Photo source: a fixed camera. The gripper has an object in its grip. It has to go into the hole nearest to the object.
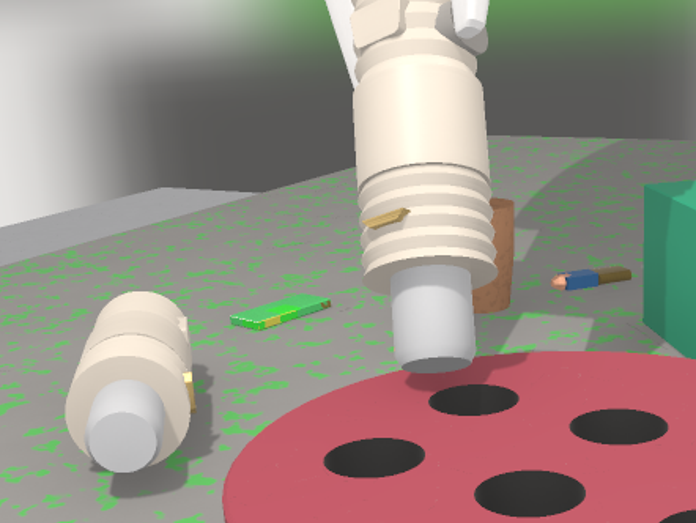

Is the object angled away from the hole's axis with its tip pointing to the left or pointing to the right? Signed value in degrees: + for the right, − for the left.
1

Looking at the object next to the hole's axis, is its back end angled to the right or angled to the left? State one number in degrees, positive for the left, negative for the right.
1

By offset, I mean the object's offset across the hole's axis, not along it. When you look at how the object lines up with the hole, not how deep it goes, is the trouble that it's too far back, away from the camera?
Yes

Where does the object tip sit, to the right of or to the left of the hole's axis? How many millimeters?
Left, 8.5 mm

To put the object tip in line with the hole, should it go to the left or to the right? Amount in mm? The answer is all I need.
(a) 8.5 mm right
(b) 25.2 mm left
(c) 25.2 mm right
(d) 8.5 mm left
a

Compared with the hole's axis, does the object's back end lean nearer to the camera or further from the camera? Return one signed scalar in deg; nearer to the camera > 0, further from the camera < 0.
-31

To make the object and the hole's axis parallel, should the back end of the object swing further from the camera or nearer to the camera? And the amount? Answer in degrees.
Nearer, 31°

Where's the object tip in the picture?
(436, 365)

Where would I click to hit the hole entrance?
(473, 399)

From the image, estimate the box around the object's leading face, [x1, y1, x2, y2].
[401, 356, 471, 373]

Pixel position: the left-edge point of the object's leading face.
(401, 367)

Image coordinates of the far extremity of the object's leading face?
(437, 372)

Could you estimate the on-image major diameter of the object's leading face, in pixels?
70 px

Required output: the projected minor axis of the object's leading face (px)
16 px

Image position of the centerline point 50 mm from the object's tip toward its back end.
(422, 170)

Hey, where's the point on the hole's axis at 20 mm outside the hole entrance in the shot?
(470, 317)

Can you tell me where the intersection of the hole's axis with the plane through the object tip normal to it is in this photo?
(472, 376)

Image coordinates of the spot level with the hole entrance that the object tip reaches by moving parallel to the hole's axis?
(437, 387)
